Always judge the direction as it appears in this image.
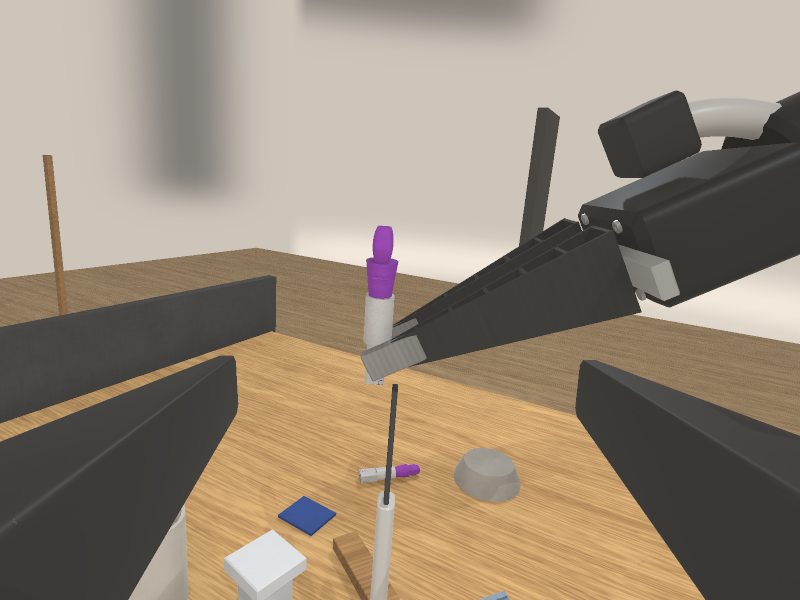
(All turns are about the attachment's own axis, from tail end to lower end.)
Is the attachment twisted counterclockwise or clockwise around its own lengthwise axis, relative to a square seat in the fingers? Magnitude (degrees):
0°
